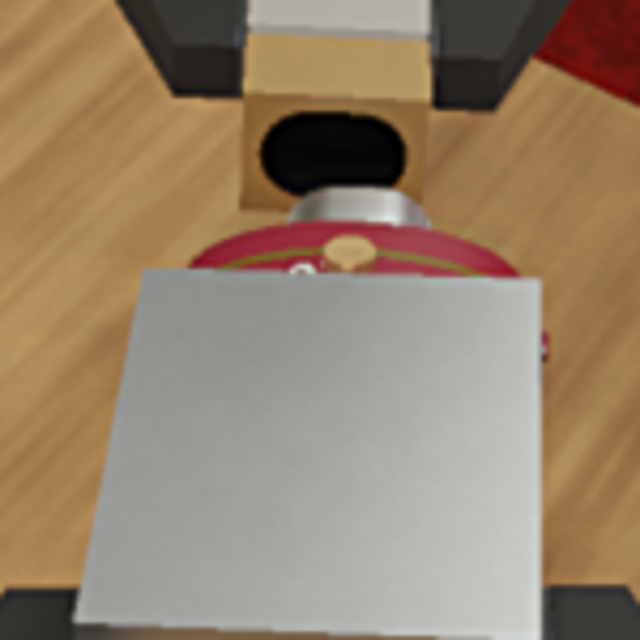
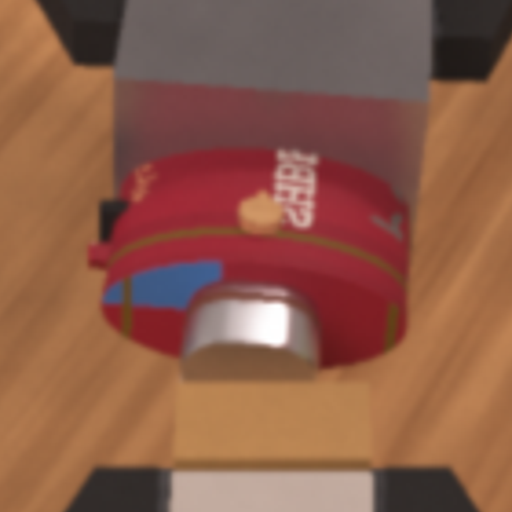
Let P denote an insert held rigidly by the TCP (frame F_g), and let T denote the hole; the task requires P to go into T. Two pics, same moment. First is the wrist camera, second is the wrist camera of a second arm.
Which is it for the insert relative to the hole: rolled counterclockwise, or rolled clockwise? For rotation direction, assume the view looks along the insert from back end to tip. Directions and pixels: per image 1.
counterclockwise

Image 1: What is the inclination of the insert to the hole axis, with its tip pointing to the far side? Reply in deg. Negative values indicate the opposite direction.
+1.1

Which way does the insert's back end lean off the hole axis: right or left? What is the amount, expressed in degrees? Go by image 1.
left, 2.8 deg

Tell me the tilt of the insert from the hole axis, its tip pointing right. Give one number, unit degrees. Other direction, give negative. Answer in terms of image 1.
+2.8

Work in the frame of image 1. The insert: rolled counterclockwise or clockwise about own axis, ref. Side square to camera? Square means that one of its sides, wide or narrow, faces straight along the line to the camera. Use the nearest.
counterclockwise
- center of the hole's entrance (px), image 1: (333, 156)
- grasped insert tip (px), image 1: (358, 229)
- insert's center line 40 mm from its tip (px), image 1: (321, 627)
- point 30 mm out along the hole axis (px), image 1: (327, 430)
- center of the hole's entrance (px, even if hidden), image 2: (273, 435)
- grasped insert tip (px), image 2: (248, 378)
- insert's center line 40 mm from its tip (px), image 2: (278, 60)
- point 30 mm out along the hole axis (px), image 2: (275, 178)
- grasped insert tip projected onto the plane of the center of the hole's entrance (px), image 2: (246, 446)
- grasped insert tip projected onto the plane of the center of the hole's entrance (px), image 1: (359, 169)
